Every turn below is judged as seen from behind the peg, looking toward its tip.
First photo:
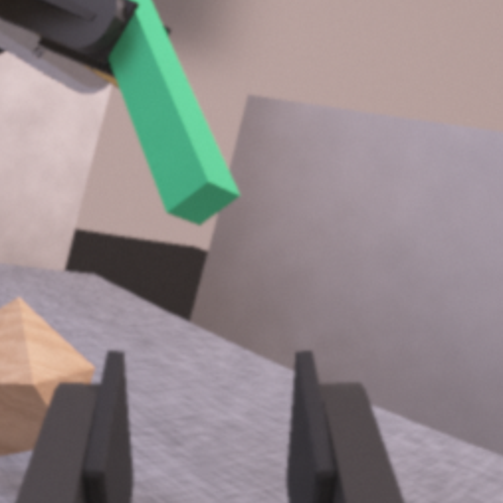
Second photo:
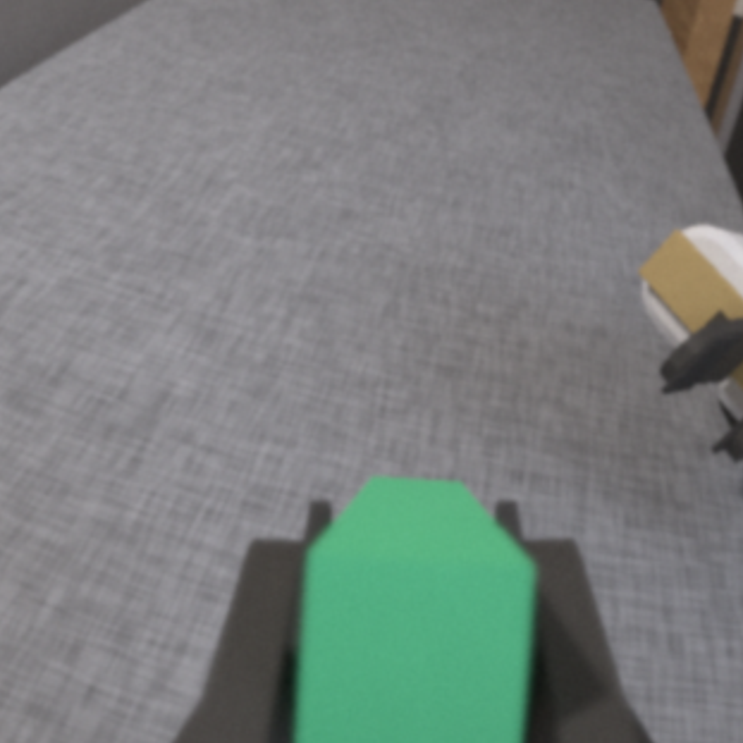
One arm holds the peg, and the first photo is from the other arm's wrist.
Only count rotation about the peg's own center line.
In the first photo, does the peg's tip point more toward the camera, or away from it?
Toward
